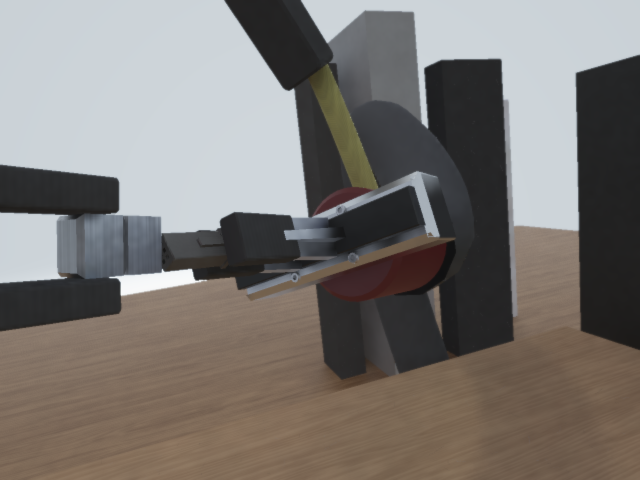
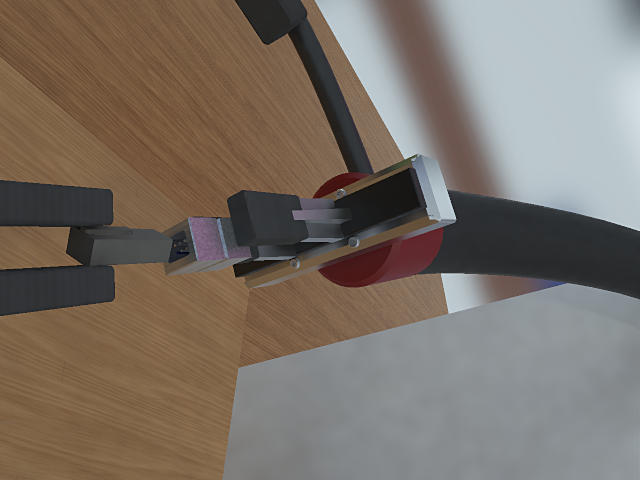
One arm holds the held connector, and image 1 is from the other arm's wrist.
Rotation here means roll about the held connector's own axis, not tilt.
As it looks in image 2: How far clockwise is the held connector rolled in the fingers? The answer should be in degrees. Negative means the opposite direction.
20.0
